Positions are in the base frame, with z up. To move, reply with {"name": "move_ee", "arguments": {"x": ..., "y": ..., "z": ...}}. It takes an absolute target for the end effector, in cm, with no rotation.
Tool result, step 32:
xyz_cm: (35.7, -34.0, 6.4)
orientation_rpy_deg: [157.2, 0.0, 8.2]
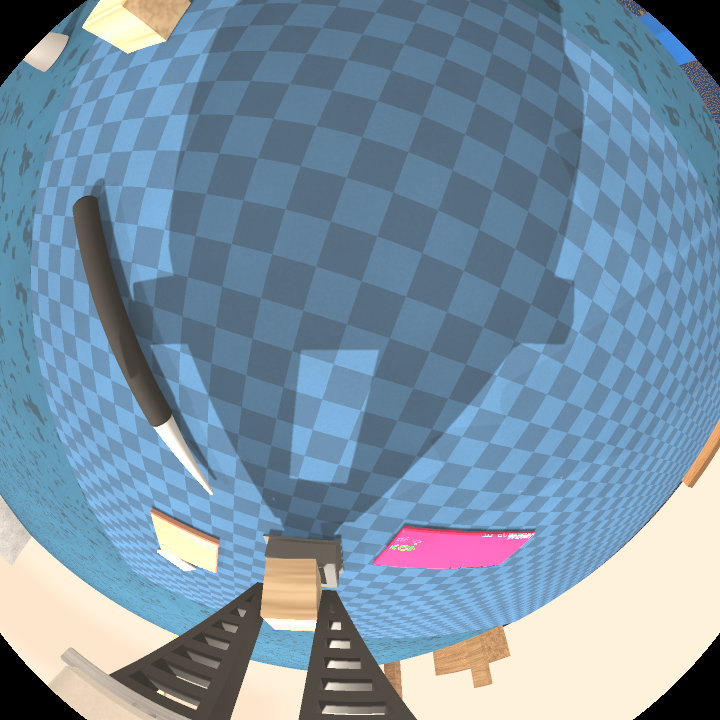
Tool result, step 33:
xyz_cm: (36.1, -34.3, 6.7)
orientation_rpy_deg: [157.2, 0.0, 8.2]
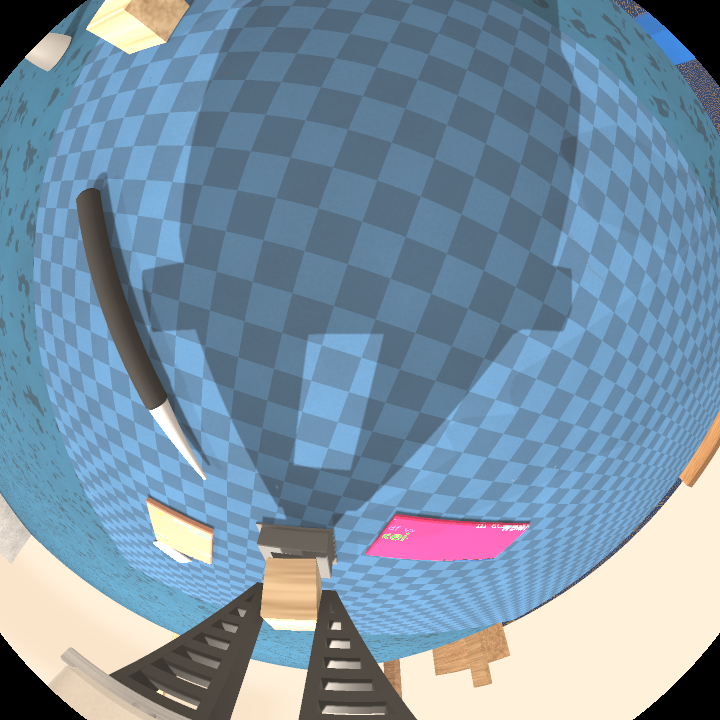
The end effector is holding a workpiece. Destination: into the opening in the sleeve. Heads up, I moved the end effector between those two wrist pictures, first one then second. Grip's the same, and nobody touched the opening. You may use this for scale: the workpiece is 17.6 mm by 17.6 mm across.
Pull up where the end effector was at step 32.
(35.7, -34.0, 6.4)

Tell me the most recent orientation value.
[157.2, 0.0, 8.2]

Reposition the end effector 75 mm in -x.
{"name": "move_ee", "arguments": {"x": 28.6, "y": -34.3, "z": 6.7}}
